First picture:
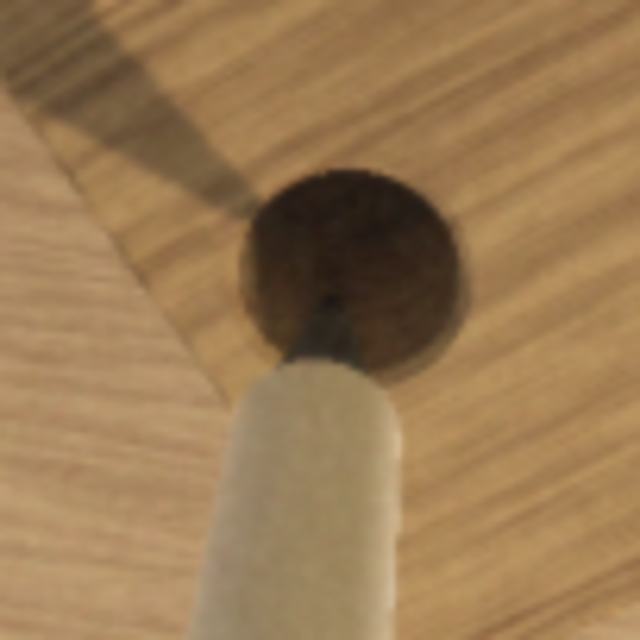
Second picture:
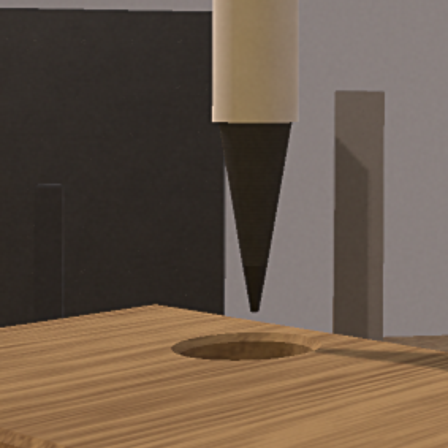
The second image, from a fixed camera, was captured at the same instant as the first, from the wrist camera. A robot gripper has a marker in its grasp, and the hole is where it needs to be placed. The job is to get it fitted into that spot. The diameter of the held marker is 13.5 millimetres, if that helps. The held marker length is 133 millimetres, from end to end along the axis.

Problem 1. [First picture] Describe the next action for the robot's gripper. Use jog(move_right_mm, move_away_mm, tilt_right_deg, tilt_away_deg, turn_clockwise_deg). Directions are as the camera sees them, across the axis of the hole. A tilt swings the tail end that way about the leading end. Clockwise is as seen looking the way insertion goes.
jog(1.2, -0.2, 0, 0, 0)
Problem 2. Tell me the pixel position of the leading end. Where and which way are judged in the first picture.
[333, 300]
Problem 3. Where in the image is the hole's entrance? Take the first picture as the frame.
[348, 279]
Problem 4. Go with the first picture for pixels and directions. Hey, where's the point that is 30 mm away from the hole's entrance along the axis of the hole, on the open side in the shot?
[333, 407]
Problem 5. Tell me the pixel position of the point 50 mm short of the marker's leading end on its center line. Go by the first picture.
[300, 554]
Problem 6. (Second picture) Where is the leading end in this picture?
[254, 311]
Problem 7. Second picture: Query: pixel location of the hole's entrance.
[247, 345]
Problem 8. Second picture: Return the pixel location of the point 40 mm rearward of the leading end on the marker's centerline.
[255, 61]
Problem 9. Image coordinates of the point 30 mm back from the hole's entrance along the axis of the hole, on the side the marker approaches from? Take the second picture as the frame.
[248, 158]
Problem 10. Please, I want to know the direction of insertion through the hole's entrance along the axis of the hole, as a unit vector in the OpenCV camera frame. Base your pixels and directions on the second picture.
[-0.01, 1.00, 0.01]
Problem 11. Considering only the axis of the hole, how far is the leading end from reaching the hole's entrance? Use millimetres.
5.3 mm
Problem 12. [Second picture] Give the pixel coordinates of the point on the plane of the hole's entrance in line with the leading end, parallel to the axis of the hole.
[254, 345]
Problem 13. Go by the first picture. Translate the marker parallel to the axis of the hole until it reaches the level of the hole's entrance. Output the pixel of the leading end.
[335, 279]
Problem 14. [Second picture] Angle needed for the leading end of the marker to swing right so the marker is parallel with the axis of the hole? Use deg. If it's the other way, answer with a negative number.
0
